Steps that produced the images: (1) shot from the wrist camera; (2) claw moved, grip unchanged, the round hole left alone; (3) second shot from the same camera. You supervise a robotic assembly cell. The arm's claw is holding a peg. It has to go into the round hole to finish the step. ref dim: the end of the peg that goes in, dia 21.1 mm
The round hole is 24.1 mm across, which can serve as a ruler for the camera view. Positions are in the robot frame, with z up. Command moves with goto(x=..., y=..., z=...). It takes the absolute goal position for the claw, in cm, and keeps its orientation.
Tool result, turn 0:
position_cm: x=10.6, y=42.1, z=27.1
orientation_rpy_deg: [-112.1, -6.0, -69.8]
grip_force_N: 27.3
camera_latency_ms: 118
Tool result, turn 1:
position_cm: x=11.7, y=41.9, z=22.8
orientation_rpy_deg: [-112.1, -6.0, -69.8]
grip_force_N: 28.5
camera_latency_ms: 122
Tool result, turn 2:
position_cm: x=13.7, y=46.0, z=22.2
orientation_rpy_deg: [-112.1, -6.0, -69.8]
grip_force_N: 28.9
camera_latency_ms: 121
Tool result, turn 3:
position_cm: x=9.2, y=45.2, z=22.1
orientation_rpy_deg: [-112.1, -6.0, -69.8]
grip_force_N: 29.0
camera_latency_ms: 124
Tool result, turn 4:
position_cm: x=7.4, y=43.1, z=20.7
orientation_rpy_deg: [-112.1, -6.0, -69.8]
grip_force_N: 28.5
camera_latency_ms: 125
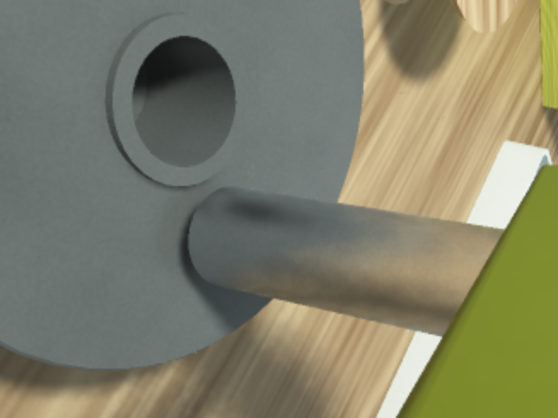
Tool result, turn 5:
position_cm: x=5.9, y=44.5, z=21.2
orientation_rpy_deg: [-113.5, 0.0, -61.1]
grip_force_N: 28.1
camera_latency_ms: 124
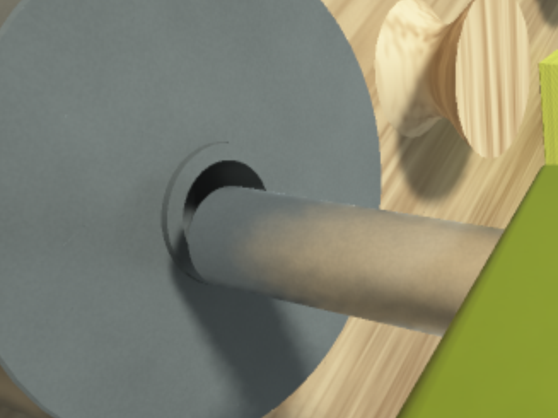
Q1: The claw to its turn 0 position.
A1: goto(x=10.6, y=42.1, z=27.1)
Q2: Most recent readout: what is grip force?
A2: 28.1 N
